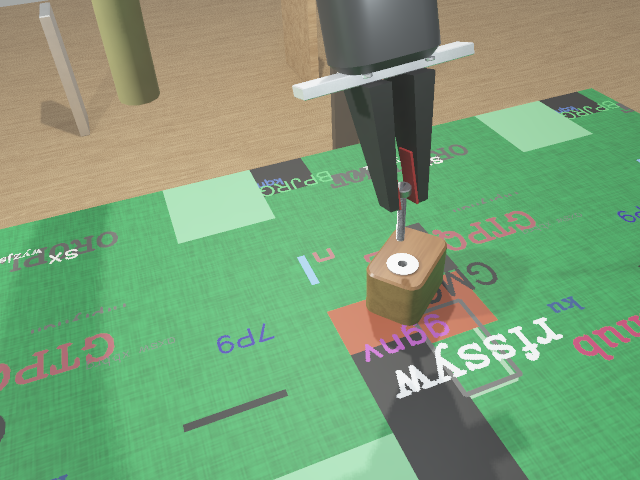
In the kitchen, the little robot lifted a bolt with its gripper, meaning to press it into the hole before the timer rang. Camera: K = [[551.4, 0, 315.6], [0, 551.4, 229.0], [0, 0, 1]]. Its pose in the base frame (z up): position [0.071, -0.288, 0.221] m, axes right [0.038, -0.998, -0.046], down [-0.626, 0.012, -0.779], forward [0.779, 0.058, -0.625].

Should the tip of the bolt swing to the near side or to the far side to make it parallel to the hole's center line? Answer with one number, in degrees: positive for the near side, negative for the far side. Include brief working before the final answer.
If it were straight, the bolt would be seen about 50° from end-on
It's seen about 47° from end-on
Its top leans 50 - 47 = 3° to the near side, so its tip points to the far side
Answer: 3

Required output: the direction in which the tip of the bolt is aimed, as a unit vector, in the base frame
[0.06, -0.02, -1.00]

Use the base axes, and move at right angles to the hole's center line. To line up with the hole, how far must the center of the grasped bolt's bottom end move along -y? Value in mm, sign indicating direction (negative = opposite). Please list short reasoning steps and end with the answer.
Move right ≈ 2.4 mm, along [-0.13, -0.99, 0.00]
Move to the far side ≈ -1.2 mm, along [0.99, -0.13, 0.00]
y: 2.4 × -0.99 + -1.2 × -0.13 = -2.2 mm
Answer: 2.2

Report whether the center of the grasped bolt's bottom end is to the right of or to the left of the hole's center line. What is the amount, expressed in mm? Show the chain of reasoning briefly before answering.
Tip at [400, 239], hole at [402, 263]
Gap along the axis ≈ 18.3 mm
Pushed straight in, it lands at [398, 261]
Its miss has a component of 3.9 px left
Scale that way ≈ 1.66 px/mm
Offset = 3.9 / 1.66 = 2.3 mm
Answer: 2.3 mm left

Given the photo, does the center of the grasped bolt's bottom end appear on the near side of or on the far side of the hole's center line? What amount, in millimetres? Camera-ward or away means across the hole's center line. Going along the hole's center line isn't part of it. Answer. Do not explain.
1.2 mm to the far side

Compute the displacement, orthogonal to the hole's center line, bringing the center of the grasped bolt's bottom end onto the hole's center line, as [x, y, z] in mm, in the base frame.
[-1.5, -2.2, 0.0]

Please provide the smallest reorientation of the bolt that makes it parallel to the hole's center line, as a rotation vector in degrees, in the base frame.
[1, 3, 0]

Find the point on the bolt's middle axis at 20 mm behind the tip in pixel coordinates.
[401, 213]
